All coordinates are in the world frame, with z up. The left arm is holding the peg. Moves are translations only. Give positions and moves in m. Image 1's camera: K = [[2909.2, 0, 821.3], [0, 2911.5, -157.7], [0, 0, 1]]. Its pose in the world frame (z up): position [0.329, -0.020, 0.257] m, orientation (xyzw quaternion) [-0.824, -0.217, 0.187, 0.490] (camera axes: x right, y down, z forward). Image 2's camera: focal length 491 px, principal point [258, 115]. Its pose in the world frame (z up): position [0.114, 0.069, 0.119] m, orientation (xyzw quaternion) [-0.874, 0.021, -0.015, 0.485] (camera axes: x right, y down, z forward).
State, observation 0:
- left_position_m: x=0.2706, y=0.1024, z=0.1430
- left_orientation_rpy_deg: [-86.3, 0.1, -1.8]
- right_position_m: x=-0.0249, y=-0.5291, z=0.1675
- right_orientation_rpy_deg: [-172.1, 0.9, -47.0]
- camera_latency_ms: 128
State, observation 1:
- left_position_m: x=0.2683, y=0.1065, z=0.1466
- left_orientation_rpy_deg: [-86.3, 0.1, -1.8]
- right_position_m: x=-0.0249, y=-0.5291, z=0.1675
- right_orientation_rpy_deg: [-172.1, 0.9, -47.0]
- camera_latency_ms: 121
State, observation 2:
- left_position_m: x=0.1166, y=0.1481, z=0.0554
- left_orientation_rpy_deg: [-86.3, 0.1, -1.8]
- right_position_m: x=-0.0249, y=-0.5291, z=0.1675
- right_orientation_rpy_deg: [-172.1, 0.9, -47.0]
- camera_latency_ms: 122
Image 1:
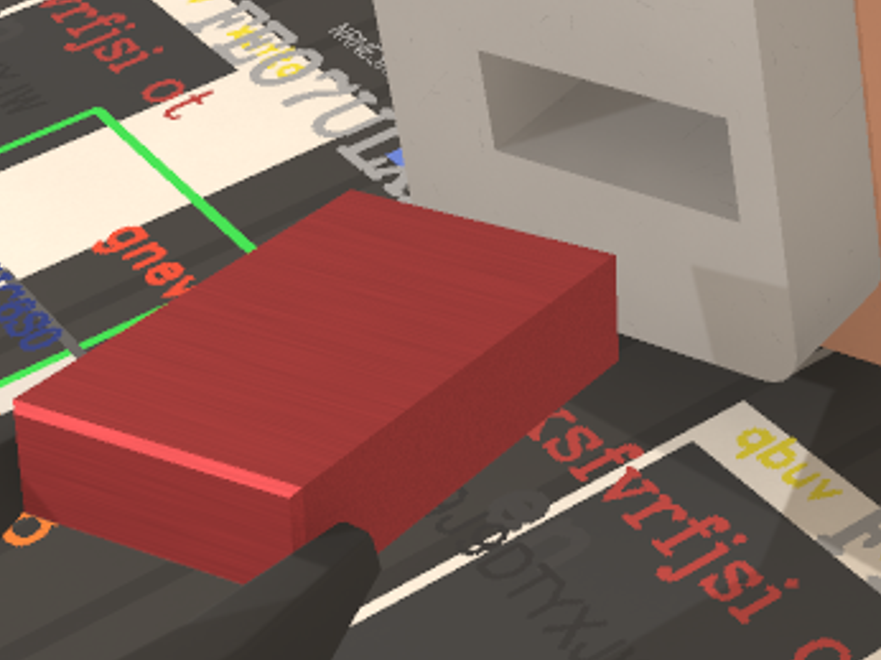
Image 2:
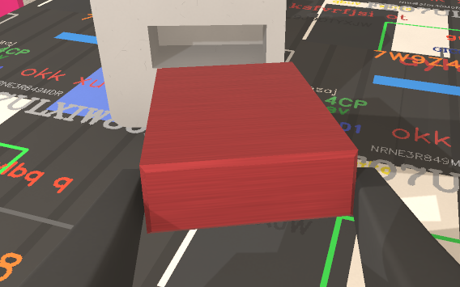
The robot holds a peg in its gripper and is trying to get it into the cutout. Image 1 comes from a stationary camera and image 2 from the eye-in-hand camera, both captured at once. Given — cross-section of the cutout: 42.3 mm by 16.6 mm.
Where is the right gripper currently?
x=-0.0249, y=-0.5291, z=0.1675
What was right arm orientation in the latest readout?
[-172.1, 0.9, -47.0]
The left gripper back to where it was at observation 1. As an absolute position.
x=0.2683, y=0.1065, z=0.1466
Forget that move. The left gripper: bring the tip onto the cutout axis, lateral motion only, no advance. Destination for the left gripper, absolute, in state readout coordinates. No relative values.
x=0.1099, y=0.1481, z=0.0537
